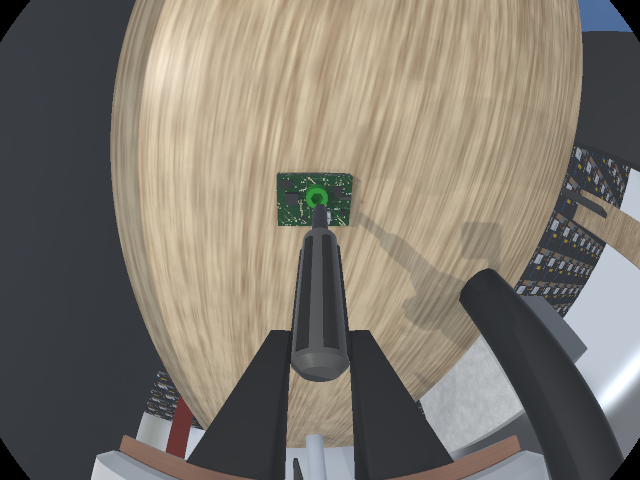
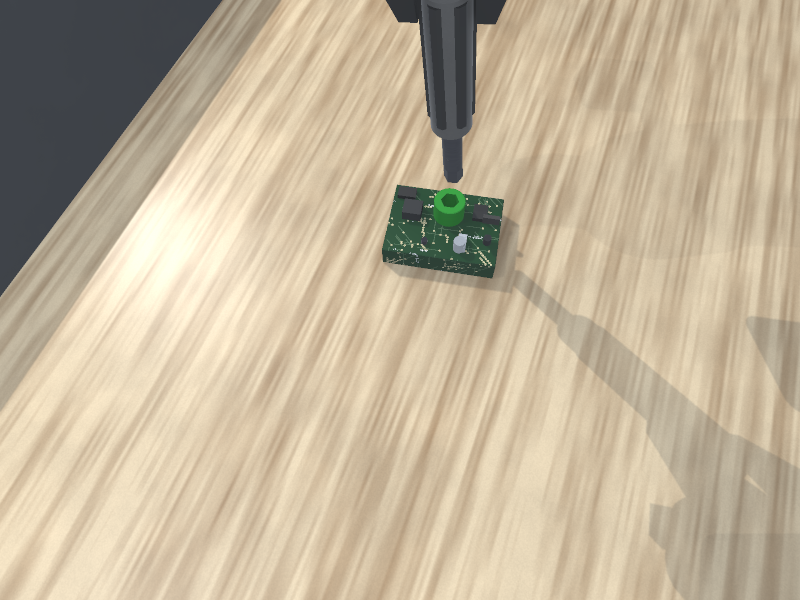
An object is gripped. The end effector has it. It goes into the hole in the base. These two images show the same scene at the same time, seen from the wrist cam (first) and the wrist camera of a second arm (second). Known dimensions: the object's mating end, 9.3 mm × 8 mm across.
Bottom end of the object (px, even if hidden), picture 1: (320, 209)
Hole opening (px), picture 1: (317, 198)
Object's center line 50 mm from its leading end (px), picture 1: (320, 253)
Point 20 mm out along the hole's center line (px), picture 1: (319, 207)
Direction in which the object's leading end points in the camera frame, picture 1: [0.00, -0.55, 0.84]
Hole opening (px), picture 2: (450, 200)
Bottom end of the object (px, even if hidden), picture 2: (453, 176)
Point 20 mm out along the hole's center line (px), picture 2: (452, 176)
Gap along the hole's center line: 21 mm
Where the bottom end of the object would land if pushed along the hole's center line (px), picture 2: (450, 201)
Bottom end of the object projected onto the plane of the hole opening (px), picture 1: (317, 199)

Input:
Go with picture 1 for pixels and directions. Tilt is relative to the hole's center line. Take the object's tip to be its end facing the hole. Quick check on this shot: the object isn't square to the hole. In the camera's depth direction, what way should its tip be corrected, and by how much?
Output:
Away from the camera, 4°

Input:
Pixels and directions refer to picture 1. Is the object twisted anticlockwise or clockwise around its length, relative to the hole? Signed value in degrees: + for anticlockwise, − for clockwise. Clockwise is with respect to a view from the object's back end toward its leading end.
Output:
2

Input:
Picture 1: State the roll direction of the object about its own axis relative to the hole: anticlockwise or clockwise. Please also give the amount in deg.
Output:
Anticlockwise, 2°

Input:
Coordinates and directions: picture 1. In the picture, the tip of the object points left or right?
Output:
right

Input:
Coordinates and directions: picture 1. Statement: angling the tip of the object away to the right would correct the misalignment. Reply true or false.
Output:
false
